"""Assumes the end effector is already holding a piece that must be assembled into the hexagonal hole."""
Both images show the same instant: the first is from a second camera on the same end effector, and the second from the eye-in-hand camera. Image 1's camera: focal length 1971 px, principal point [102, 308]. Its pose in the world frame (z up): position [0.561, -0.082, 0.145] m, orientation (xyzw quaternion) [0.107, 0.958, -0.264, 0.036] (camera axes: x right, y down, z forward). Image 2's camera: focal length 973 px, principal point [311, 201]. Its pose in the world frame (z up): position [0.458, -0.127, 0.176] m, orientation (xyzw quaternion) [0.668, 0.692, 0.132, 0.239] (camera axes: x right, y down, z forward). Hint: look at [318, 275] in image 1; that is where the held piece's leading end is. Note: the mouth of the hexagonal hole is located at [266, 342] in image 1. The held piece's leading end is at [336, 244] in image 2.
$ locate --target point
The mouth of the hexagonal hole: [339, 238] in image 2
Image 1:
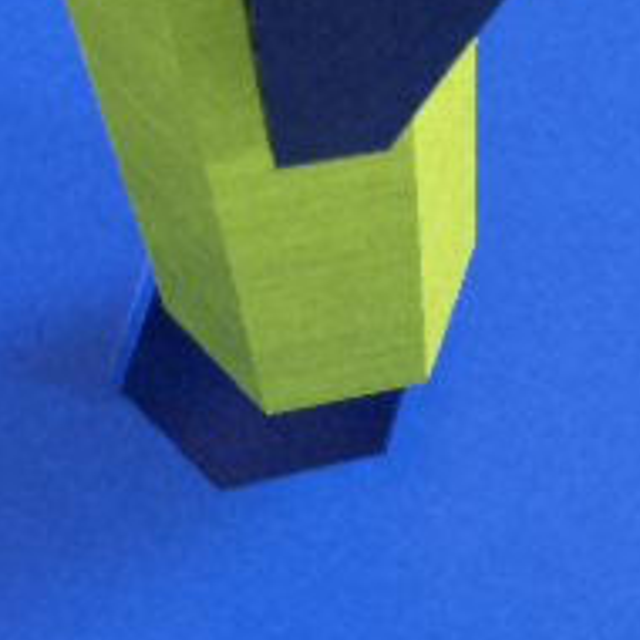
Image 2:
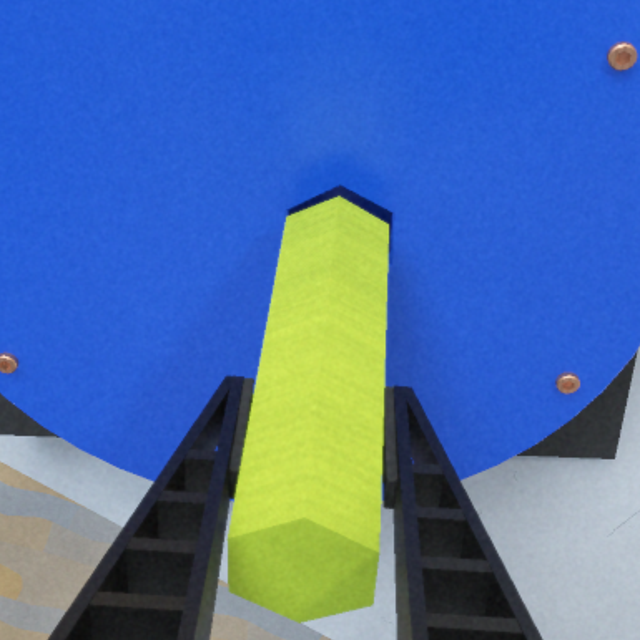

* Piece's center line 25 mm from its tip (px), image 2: [325, 343]

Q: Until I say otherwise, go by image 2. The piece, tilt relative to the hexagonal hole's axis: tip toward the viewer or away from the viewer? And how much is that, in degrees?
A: 3 deg toward

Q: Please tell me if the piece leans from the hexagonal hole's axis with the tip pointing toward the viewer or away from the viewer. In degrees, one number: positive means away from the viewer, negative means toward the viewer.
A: -3
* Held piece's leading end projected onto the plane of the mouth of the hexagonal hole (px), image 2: [337, 220]
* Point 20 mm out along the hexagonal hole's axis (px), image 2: [334, 305]
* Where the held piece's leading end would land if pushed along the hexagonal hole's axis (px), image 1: [319, 325]
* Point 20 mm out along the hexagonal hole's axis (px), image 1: [254, 202]
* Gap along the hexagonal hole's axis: 7.8 mm

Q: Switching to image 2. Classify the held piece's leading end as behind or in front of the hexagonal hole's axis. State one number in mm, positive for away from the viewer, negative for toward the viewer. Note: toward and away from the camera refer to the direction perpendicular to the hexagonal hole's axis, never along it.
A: -3.7

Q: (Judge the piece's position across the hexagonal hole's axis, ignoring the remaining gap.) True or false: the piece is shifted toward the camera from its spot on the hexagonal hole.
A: True

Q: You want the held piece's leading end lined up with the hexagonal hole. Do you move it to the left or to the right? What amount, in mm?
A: 0.5 mm right

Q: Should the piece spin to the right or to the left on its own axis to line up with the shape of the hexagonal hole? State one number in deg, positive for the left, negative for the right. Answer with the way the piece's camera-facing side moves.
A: 3
